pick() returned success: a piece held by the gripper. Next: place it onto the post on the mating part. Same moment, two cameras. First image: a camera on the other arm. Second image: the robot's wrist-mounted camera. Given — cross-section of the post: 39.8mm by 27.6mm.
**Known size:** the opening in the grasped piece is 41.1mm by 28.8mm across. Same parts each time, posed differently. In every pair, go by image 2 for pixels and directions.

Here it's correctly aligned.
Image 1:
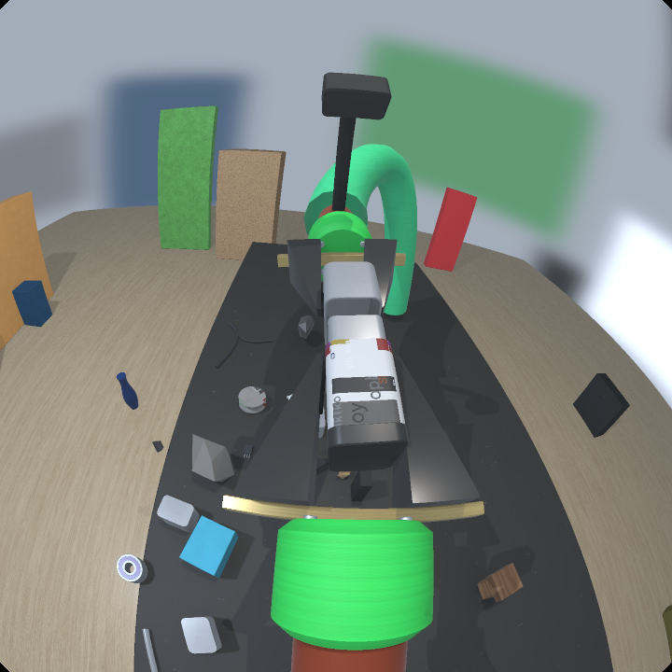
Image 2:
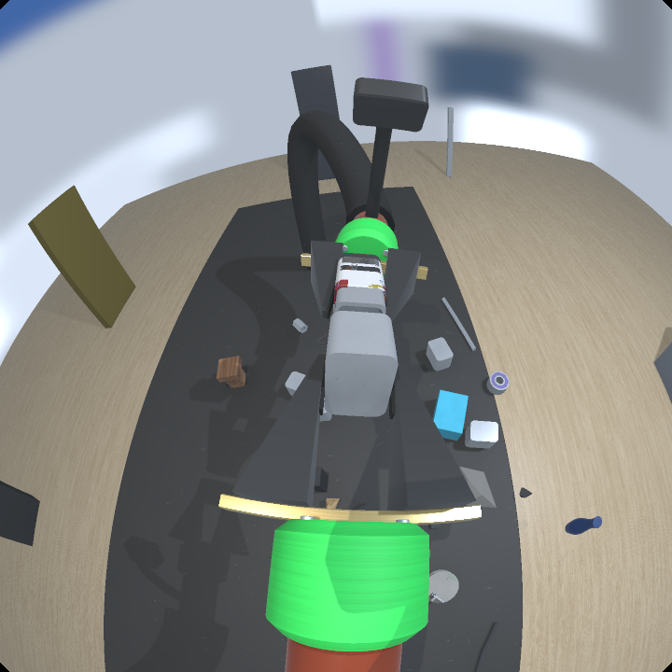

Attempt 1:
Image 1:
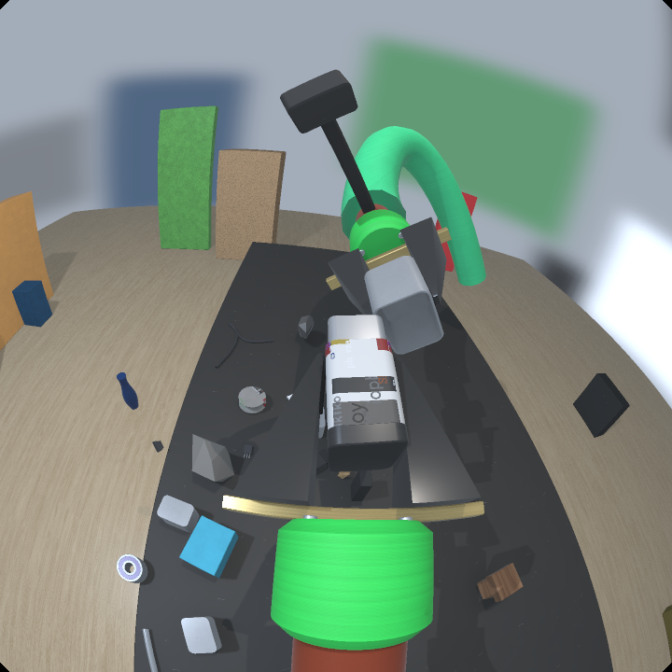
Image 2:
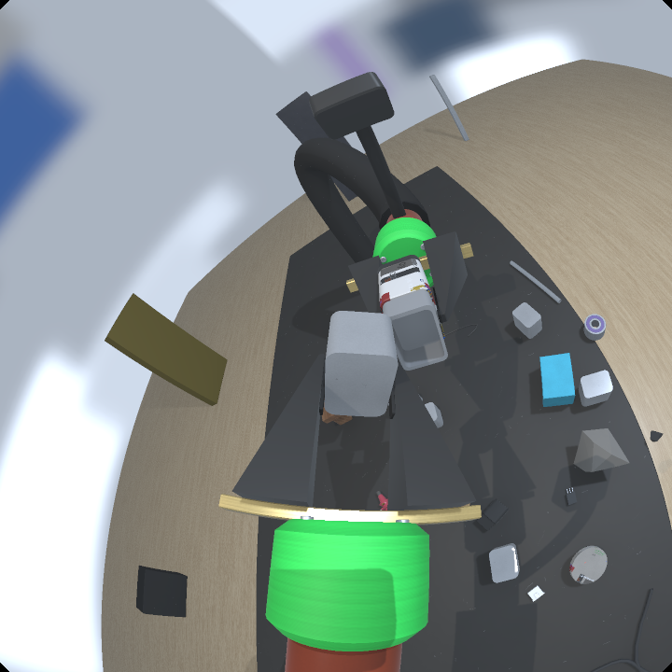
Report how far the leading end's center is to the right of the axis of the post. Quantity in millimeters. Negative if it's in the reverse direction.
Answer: -32
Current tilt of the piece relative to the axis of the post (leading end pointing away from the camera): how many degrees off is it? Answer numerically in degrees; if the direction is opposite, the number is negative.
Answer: -2
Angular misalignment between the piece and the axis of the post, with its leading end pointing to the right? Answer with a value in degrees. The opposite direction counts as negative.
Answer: -2
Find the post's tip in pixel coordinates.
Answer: (417, 340)
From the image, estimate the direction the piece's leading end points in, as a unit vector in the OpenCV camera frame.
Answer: [0.06, -0.62, 0.78]

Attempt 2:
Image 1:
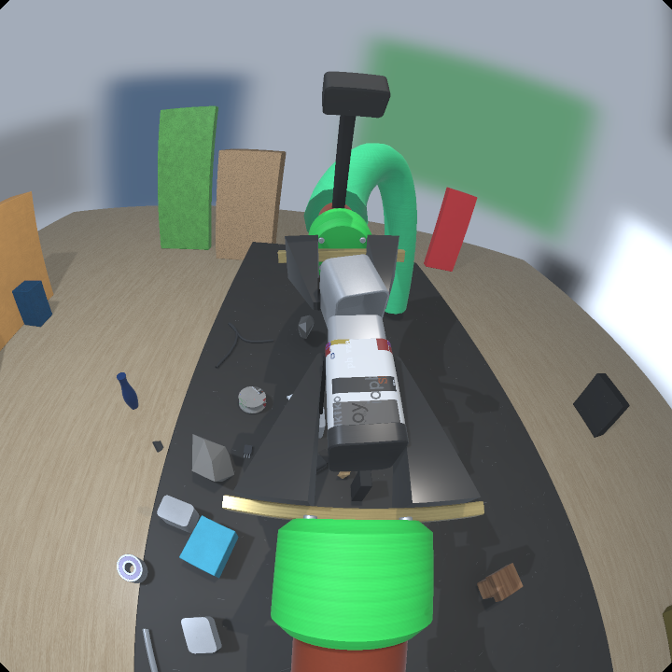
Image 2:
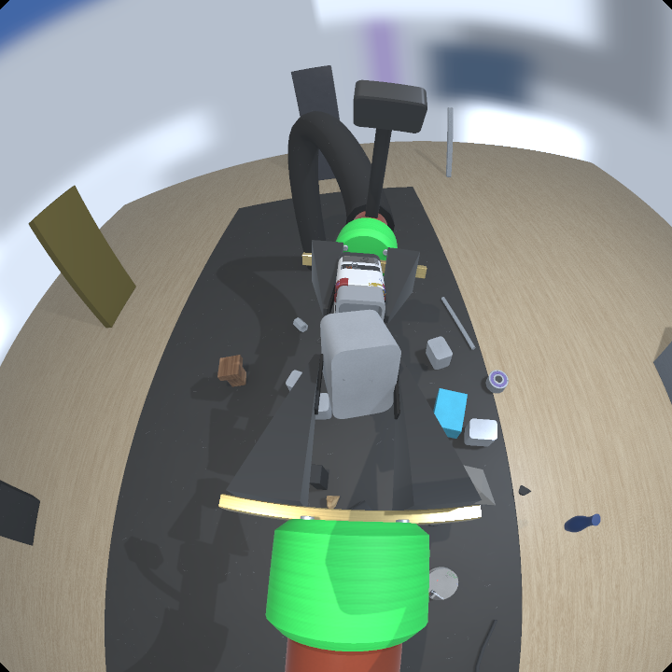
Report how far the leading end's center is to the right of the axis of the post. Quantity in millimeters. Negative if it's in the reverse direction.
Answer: -5
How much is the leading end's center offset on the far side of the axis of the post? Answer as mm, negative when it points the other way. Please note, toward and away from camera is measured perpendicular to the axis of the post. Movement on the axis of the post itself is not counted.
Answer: -1
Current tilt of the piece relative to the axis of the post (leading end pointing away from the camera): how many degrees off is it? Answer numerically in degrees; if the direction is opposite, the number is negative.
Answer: 4
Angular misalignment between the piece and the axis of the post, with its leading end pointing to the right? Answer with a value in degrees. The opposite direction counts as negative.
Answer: -14
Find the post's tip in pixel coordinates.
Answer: (358, 329)
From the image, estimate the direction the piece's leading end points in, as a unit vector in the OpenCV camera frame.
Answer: [-0.19, -0.55, 0.81]

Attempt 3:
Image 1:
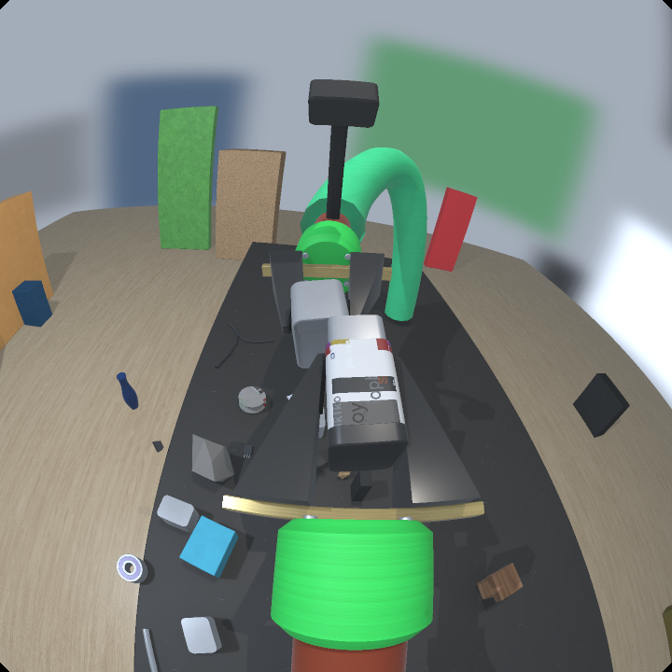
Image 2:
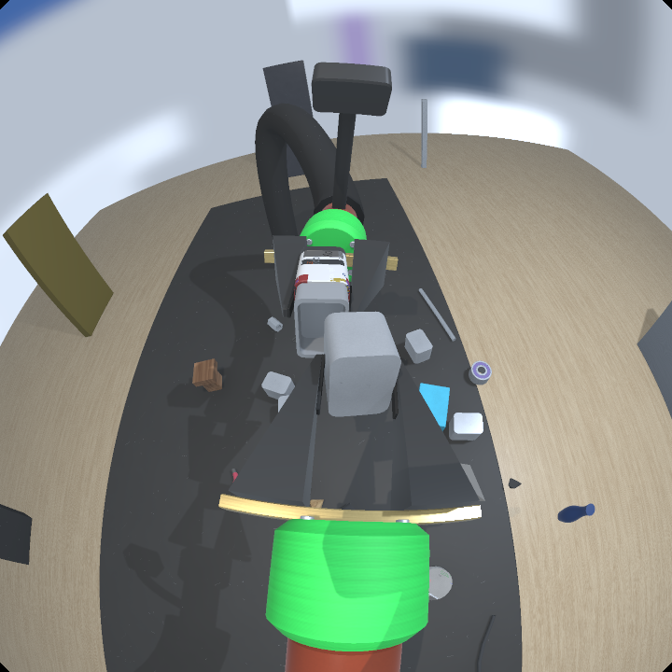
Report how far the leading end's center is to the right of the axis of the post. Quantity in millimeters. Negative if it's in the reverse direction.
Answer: 17
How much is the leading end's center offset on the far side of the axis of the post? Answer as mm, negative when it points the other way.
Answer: 8
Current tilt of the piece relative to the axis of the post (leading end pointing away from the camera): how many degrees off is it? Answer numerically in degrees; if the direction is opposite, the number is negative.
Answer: -1
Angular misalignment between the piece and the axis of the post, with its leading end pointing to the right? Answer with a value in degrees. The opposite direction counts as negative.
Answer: -5
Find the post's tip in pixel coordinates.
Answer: (321, 330)
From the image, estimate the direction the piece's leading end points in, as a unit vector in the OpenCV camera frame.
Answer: [-0.11, -0.65, 0.75]

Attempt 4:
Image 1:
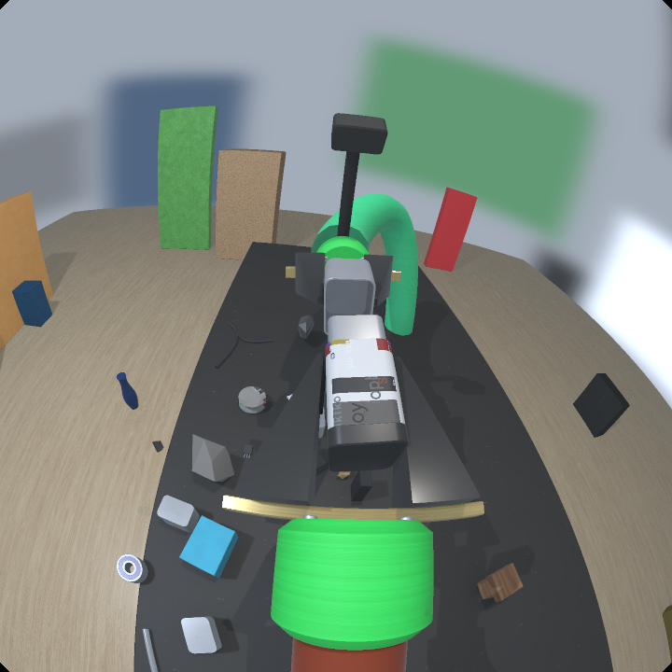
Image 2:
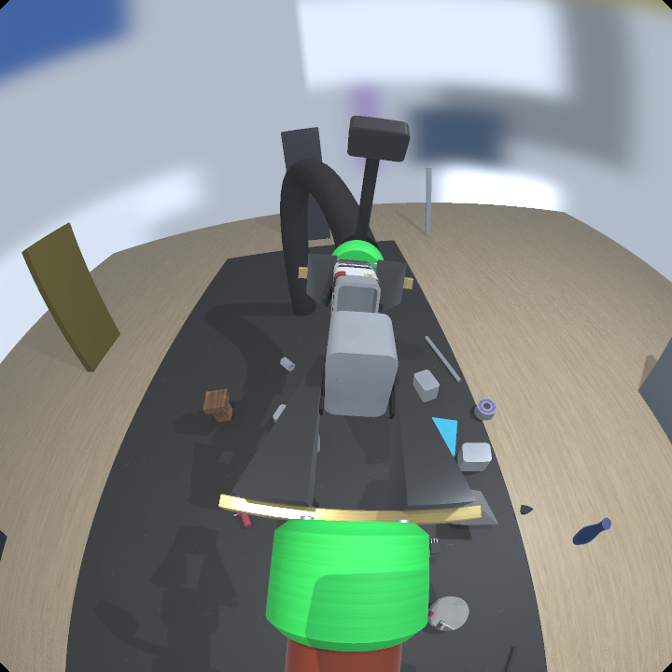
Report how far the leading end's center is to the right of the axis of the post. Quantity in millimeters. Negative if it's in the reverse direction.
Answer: -1
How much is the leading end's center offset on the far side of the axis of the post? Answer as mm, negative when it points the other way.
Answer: 6
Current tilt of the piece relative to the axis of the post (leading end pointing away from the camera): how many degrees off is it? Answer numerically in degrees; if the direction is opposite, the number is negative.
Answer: -12
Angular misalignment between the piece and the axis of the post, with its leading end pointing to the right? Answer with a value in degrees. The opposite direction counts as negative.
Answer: 5
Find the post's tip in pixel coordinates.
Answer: (355, 313)
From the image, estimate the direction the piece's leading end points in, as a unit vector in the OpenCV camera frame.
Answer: [0.06, -0.62, 0.78]

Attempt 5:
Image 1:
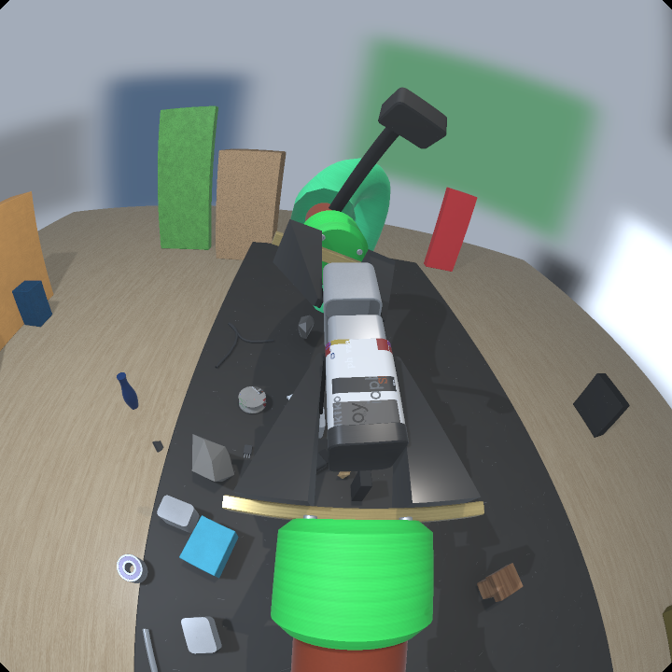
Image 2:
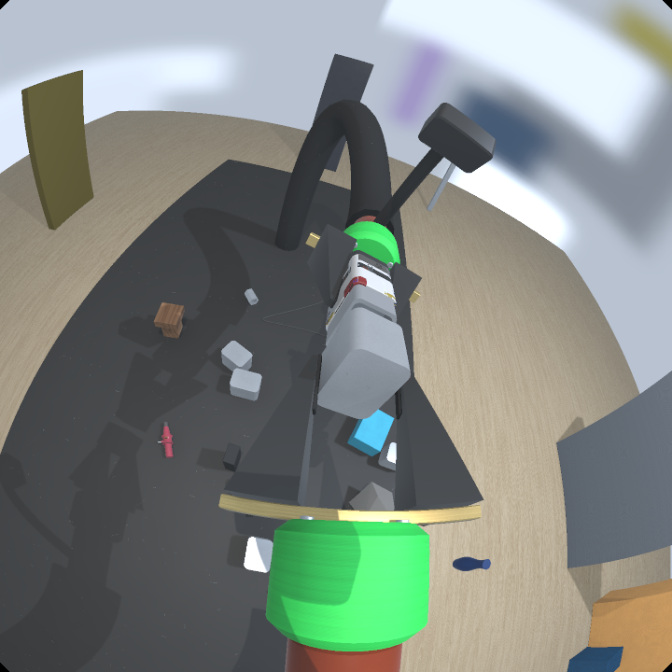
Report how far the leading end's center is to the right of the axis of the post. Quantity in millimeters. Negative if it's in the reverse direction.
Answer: 0
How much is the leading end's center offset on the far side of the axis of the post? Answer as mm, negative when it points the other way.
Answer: 0
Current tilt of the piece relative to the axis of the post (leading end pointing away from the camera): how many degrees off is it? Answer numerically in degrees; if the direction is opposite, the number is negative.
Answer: 0
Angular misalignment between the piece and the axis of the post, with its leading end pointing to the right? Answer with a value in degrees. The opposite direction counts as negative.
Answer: 0
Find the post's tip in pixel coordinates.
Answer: (360, 332)
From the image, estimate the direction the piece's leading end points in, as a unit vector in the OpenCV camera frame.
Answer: [0.06, -0.62, 0.78]
